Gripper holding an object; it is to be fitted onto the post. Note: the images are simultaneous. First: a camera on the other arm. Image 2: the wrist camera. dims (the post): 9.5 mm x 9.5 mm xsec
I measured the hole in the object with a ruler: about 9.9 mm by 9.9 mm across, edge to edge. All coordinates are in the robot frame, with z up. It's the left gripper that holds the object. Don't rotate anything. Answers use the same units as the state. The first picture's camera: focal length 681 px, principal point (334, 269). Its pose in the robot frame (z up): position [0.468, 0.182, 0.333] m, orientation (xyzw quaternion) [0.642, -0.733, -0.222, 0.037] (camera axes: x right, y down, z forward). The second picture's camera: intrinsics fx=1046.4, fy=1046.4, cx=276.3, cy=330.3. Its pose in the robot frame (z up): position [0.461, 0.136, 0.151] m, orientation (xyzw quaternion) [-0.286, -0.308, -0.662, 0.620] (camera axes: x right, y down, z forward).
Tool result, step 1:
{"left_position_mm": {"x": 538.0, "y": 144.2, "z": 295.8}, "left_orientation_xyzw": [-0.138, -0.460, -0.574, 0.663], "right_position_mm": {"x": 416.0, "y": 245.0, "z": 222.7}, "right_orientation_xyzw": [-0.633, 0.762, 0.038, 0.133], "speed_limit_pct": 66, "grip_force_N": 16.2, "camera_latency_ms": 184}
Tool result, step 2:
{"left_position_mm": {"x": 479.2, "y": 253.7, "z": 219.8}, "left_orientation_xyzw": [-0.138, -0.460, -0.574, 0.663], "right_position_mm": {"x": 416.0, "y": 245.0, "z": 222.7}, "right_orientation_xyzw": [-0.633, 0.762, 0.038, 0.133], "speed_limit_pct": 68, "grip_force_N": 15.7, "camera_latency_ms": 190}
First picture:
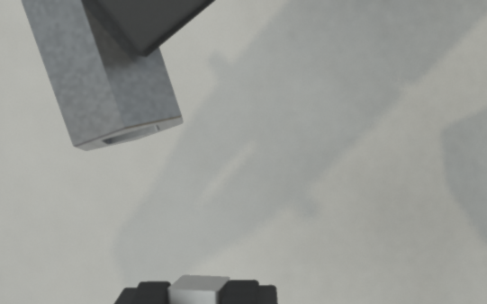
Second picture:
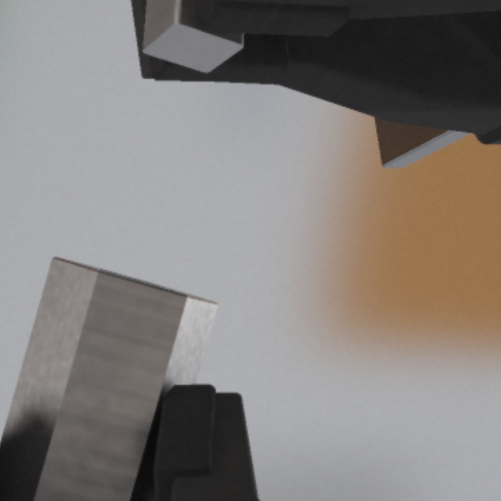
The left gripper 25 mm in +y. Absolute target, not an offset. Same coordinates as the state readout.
{"x": 479.2, "y": 278.7, "z": 219.8}
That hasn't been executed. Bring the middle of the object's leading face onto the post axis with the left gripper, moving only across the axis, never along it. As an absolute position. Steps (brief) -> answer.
Now at {"x": 479.2, "y": 253.7, "z": 219.8}
Move by {"x": -2.1, "y": -11.0, "z": -1.6}
x: 479.2 - 2.1 = 477.1
y: 253.7 - 11.0 = 242.7
z: 219.8 - 1.6 = 218.2
Final answer: {"x": 477.1, "y": 242.7, "z": 218.2}
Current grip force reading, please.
15.7 N
